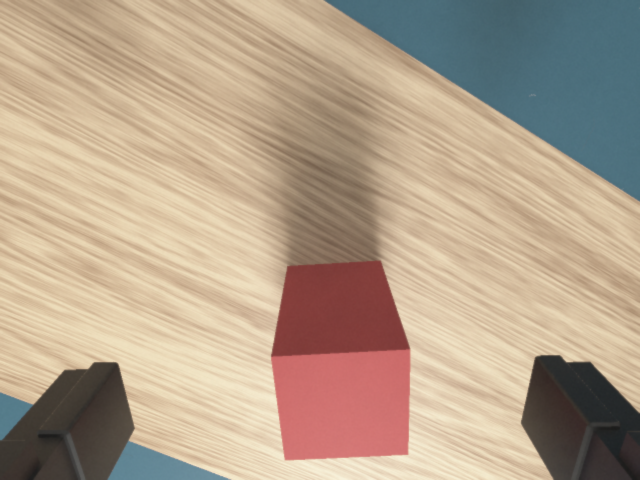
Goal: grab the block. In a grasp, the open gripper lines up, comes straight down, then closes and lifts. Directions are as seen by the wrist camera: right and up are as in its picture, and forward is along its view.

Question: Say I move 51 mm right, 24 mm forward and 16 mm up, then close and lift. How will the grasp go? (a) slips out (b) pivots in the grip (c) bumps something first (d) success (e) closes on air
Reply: c
